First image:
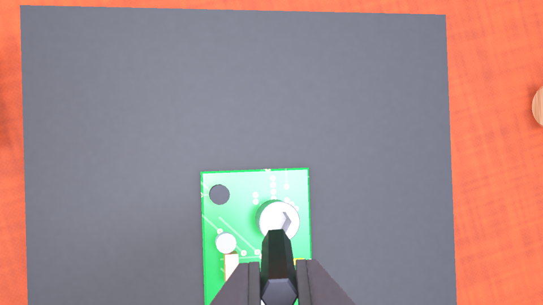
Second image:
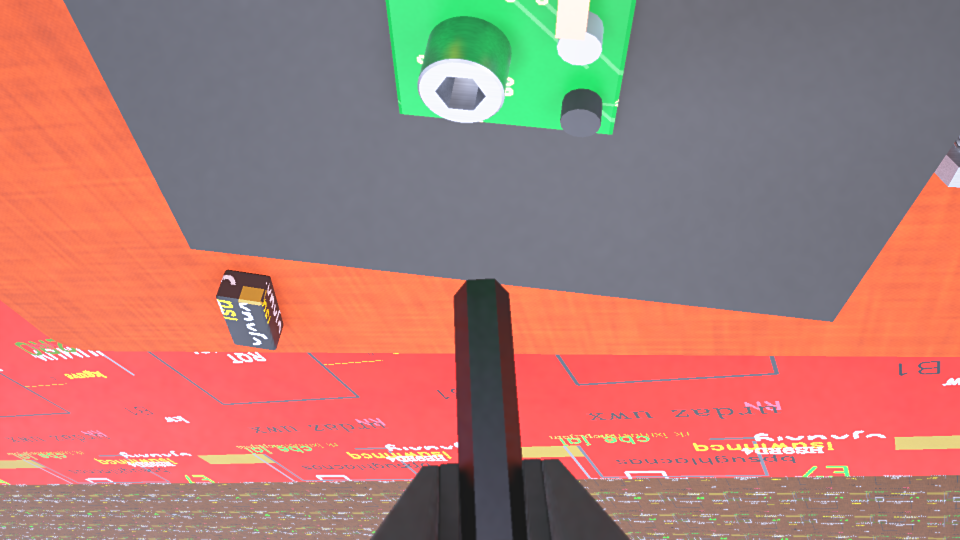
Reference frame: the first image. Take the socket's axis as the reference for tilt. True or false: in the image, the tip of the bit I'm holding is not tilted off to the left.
True
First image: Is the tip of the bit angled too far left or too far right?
Too far right
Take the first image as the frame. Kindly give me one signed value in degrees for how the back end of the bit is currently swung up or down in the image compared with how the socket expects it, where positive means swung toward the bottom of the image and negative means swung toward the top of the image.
+7°
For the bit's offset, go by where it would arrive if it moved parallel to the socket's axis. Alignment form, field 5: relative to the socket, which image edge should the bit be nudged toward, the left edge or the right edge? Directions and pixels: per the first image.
Right edge
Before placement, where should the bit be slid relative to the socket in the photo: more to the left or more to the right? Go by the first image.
It should be slid more to the right.
